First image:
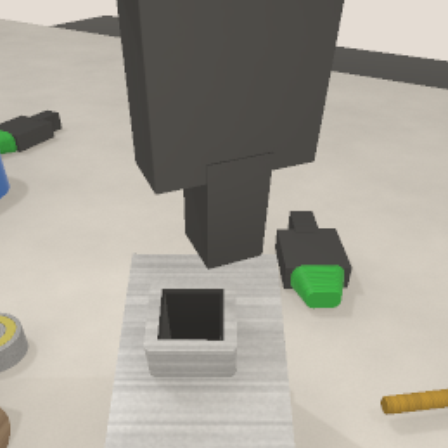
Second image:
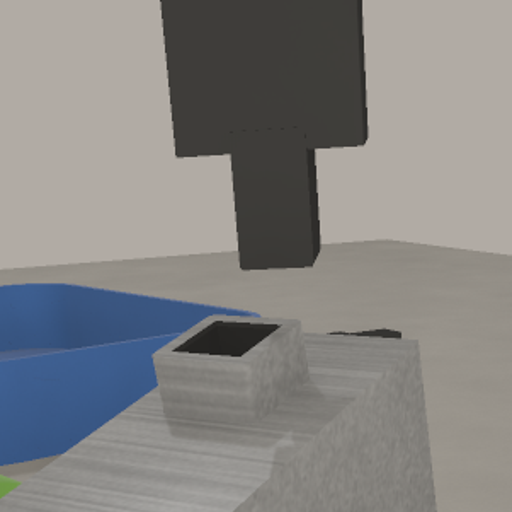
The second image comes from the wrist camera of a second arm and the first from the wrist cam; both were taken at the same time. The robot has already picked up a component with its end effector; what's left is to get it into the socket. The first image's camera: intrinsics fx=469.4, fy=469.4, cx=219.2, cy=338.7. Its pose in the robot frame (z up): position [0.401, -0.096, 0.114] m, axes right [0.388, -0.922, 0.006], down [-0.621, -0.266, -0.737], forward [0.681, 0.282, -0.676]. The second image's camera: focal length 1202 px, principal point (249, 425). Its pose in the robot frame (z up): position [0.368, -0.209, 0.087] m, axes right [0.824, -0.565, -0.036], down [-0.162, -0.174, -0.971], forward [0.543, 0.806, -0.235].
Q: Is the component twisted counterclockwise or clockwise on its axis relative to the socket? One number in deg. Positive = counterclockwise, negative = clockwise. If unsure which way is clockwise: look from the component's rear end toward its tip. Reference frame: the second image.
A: 23
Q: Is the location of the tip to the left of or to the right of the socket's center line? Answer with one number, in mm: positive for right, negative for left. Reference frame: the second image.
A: 10
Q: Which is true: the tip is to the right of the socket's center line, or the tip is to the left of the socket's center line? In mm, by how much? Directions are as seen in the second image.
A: 10 mm right
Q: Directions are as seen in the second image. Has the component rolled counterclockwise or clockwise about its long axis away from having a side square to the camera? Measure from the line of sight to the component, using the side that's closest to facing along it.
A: clockwise
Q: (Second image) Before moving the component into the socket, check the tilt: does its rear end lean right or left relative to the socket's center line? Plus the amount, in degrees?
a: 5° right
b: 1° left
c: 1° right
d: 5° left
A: a
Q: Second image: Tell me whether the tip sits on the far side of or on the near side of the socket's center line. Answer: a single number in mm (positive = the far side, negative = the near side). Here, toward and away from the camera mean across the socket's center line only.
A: 4
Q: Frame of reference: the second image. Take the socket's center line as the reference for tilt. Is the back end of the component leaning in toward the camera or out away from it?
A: away
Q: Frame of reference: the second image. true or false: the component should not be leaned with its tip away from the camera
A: false
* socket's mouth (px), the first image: (191, 313)
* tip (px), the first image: (222, 245)
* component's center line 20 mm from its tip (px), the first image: (226, 136)
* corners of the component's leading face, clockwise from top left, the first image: (187, 236), (236, 224), (260, 255), (207, 269)
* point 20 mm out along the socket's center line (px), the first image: (186, 232)
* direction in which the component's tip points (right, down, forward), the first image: [-0.02, 0.66, 0.75]
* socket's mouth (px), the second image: (227, 338)
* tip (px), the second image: (281, 261)
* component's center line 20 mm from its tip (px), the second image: (271, 118)
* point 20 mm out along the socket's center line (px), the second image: (203, 202)
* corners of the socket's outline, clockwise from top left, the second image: (176, 350), (216, 322), (277, 326), (238, 355)
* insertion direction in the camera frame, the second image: [0.16, 0.90, 0.41]
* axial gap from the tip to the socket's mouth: 9 mm
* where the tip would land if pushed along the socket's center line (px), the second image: (290, 318)
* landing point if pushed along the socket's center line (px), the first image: (222, 278)
